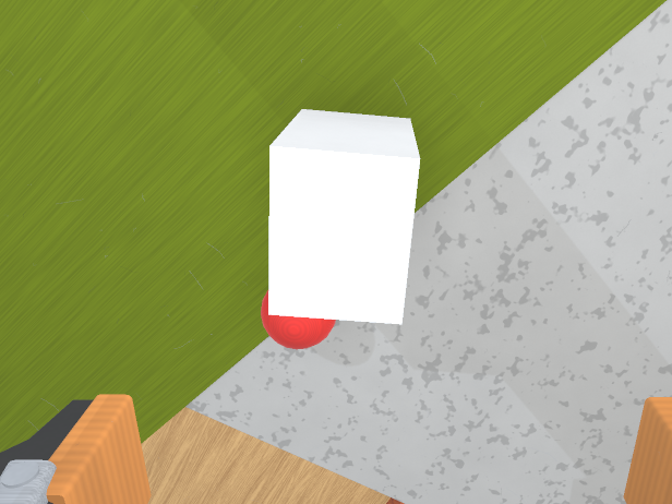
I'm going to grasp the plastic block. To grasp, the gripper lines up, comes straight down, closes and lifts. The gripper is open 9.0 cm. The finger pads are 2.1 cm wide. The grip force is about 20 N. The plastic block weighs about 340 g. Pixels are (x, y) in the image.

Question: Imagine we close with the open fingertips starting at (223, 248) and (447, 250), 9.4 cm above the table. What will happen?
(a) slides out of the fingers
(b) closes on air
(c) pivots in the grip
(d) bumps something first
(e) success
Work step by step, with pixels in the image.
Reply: Way in: clear.
Between the pads: nothing. They close 0.3 cm short of it.
Answer: b
